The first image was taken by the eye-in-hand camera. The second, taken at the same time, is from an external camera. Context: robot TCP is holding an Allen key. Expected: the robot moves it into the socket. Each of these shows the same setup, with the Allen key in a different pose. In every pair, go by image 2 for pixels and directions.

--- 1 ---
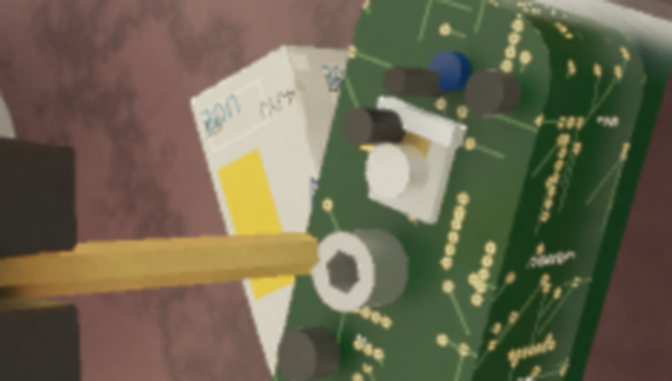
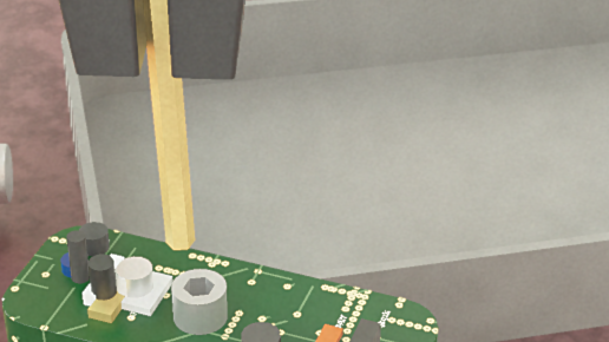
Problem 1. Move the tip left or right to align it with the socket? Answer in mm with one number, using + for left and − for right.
-2.5
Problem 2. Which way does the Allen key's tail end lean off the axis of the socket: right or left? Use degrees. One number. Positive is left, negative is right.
1.3
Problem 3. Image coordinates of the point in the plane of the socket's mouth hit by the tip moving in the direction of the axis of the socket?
(183, 280)

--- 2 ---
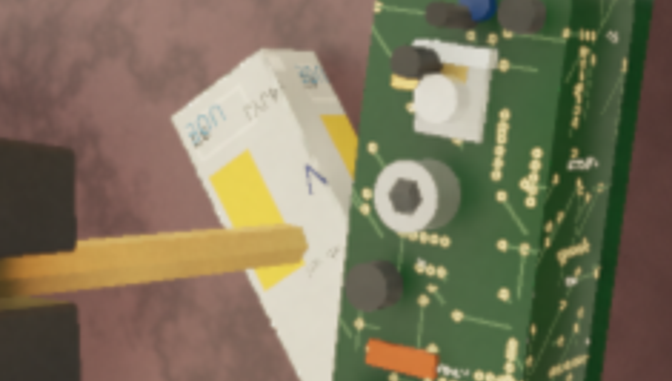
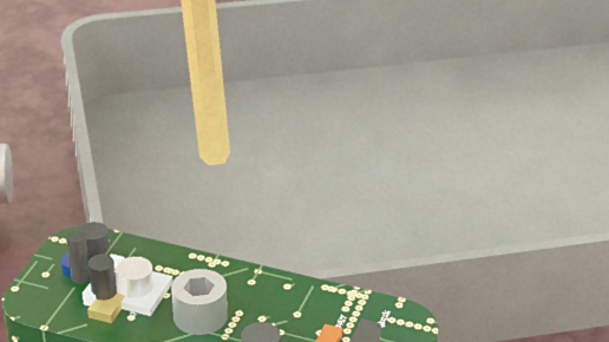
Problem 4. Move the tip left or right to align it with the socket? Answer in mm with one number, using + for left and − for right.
3.4
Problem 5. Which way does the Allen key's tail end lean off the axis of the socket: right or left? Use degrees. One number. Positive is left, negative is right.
2.9
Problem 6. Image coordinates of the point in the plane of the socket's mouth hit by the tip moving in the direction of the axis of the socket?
(220, 287)

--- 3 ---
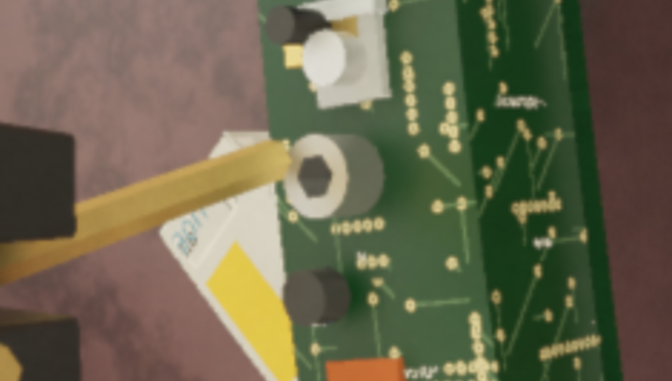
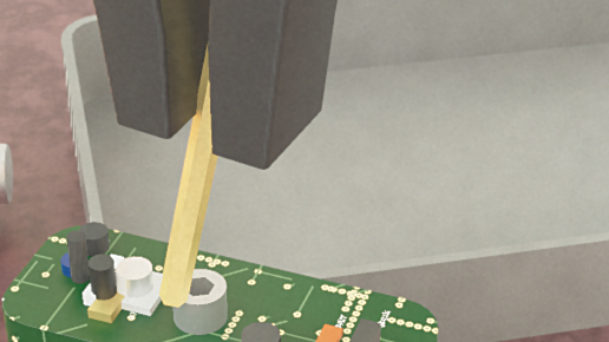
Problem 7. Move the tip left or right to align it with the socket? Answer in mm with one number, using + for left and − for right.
-4.3
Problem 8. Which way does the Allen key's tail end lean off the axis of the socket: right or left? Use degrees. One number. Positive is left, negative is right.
-10.7
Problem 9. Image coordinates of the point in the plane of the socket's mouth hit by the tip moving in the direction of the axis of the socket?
(173, 301)

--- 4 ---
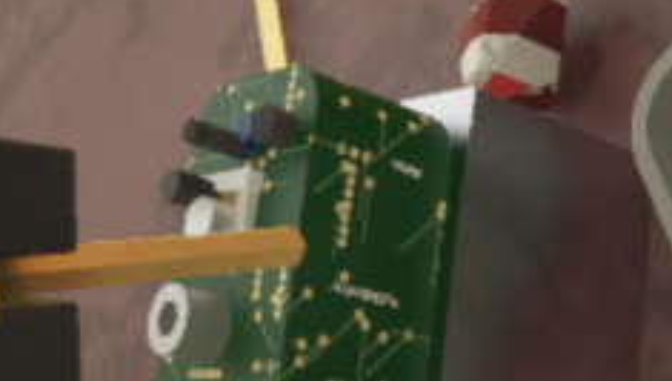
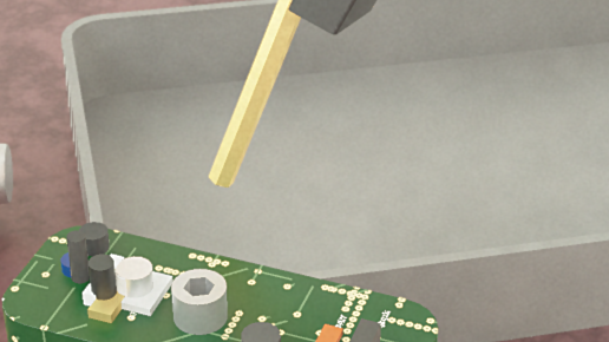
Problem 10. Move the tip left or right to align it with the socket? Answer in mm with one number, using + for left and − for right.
4.4
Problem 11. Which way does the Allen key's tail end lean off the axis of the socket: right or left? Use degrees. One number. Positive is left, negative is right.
-20.9
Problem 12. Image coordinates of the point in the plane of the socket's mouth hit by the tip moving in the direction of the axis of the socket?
(220, 187)

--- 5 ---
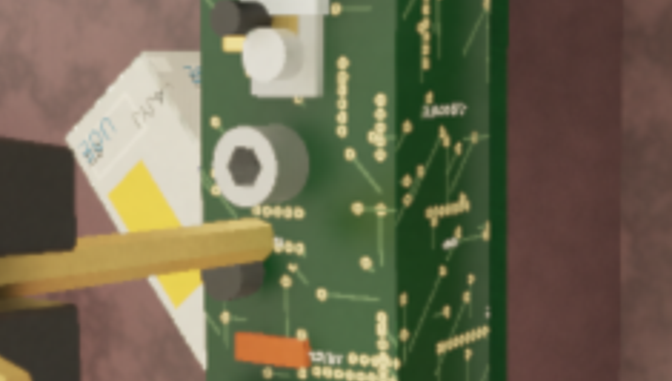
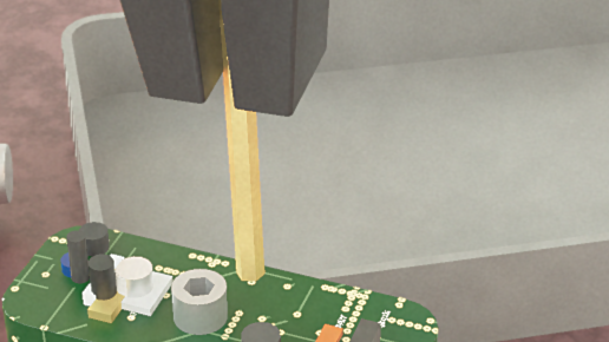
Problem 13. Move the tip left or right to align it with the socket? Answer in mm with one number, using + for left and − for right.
8.4
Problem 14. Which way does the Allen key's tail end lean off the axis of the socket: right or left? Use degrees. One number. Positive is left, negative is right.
1.6
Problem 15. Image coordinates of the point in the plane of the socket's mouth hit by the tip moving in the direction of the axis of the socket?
(251, 283)

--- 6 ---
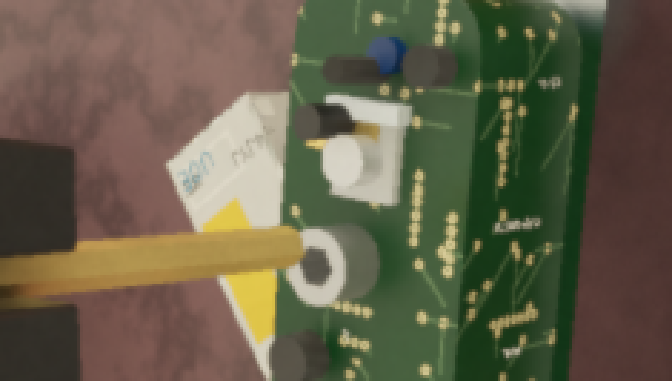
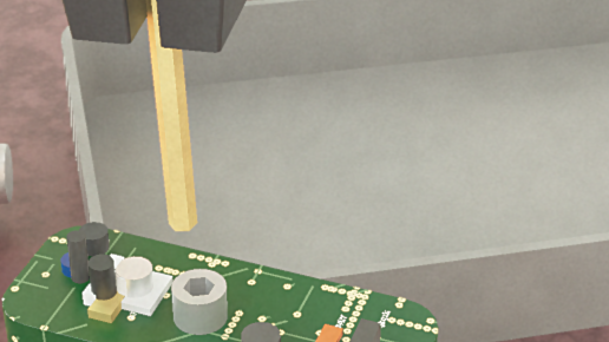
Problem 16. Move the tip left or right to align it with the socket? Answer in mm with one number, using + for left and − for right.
-2.0
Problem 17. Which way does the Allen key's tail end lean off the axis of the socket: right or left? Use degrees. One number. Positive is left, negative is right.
1.8
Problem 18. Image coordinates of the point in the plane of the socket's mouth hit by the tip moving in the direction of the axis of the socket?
(185, 267)
